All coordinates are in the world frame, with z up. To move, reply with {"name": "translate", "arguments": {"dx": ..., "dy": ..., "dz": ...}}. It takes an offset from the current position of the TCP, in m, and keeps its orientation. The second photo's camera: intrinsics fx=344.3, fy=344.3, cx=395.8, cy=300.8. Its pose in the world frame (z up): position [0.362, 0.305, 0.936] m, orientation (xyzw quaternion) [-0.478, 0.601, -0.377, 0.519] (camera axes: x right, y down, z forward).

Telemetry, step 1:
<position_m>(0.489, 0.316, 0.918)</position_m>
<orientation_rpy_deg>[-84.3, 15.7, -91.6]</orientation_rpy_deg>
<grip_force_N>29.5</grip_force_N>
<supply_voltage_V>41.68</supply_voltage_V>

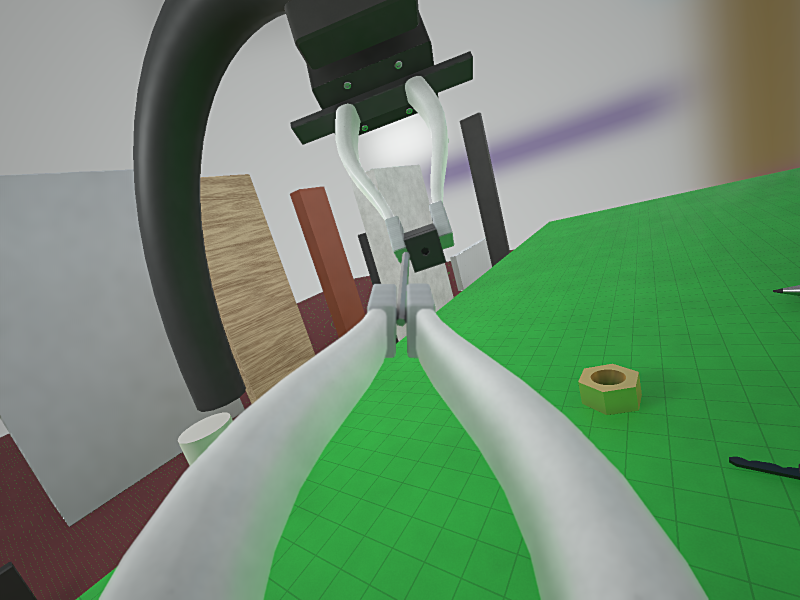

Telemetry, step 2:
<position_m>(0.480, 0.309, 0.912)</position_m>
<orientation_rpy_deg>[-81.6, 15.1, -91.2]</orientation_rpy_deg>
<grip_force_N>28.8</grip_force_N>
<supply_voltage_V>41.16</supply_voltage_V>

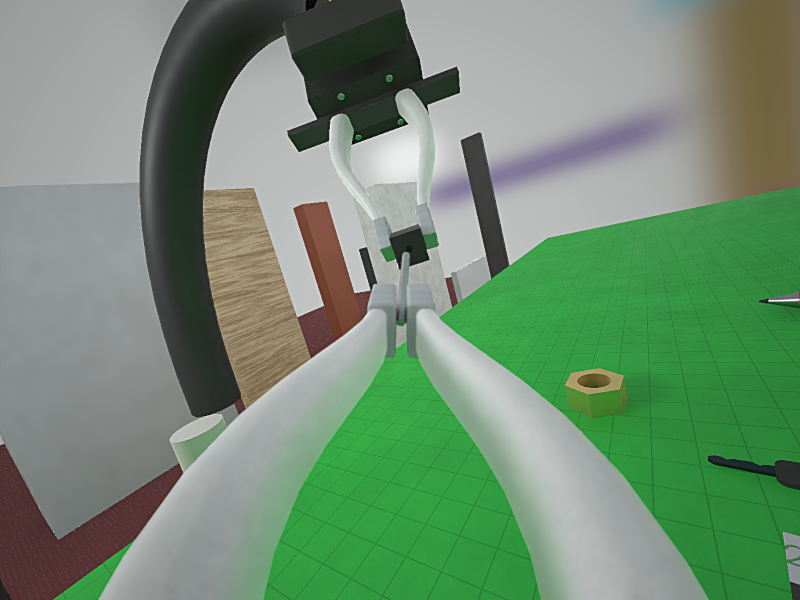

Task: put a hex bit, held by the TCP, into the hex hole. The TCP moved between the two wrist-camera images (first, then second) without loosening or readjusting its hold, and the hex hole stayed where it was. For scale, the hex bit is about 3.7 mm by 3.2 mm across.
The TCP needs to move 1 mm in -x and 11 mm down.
{"name": "translate", "arguments": {"dx": -0.001, "dy": 0.000, "dz": -0.011}}
